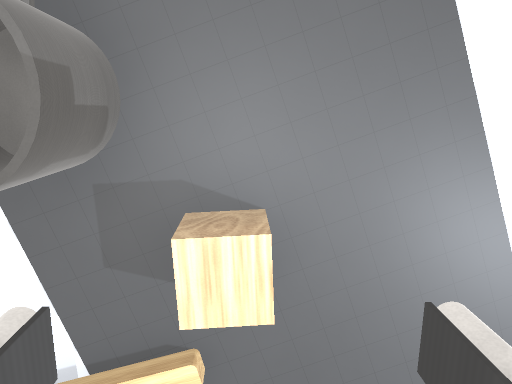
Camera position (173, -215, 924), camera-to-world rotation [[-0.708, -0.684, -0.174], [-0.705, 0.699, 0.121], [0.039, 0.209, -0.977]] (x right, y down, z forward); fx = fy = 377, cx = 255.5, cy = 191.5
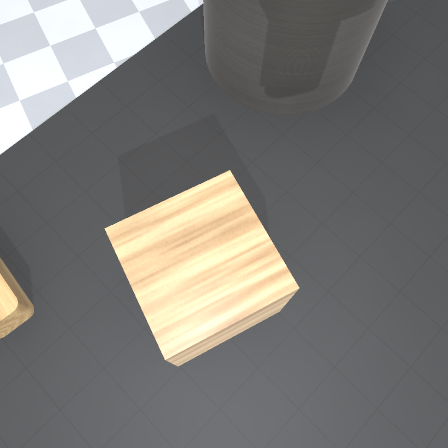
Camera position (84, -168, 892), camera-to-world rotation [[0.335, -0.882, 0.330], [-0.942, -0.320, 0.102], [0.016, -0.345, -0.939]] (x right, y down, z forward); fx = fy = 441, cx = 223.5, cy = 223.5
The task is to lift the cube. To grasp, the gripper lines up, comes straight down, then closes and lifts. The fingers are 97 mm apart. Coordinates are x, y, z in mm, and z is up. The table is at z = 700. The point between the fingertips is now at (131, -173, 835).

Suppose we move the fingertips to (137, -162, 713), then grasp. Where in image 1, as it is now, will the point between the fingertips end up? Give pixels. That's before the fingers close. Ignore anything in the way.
(220, 222)

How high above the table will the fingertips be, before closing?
13 mm

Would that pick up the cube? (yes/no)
yes
